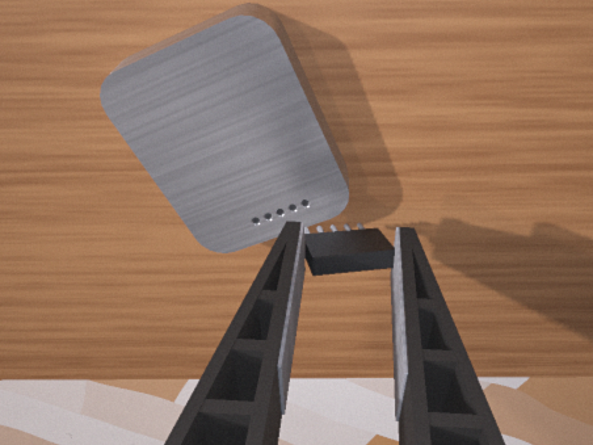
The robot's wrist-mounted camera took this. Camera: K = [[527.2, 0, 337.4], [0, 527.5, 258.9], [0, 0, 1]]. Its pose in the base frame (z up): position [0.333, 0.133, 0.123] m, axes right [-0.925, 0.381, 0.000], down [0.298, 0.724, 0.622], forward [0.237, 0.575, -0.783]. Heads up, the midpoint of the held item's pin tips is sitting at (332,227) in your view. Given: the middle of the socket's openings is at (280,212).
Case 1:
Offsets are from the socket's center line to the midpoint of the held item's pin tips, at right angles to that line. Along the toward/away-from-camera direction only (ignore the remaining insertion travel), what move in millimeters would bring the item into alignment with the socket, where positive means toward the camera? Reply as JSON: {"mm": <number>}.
{"mm": 1}
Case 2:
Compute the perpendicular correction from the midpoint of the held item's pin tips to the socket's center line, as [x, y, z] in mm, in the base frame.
[11.6, -7.1, 0.0]
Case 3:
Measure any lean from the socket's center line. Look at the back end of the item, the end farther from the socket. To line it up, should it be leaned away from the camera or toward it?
Away
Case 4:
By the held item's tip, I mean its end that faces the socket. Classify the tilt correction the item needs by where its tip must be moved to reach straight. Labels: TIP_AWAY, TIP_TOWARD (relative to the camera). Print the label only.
TIP_TOWARD
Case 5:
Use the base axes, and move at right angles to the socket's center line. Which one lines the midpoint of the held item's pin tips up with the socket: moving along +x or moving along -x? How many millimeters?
12 mm +x
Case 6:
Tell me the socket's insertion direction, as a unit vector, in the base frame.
[0.00, 0.00, -1.00]
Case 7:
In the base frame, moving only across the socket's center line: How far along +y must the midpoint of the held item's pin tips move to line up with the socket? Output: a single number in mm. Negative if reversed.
-7
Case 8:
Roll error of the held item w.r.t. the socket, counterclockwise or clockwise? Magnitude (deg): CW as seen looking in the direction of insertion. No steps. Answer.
24 degrees clockwise
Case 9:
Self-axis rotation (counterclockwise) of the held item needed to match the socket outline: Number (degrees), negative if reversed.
24
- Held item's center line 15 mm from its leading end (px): (347,250)
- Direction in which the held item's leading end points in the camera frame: [-0.22, -0.40, 0.89]
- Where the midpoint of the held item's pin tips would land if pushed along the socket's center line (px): (332,219)
